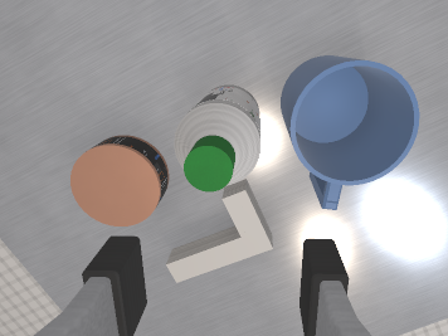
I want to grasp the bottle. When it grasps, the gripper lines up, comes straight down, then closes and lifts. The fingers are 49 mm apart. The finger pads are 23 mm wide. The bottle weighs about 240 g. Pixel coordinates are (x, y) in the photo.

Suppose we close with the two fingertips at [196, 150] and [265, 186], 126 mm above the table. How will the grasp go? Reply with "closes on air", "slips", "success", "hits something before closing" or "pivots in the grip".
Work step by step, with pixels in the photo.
Way in: a finger hits the bottle at [184, 162].
Answer: hits something before closing
